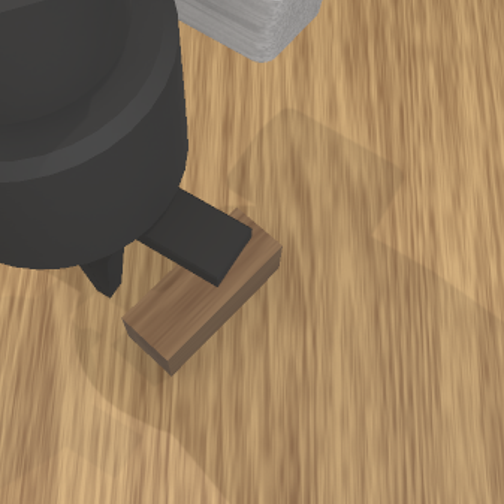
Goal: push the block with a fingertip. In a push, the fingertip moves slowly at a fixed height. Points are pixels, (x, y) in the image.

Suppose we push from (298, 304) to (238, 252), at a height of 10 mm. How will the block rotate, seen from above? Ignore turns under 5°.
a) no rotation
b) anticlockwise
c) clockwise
b
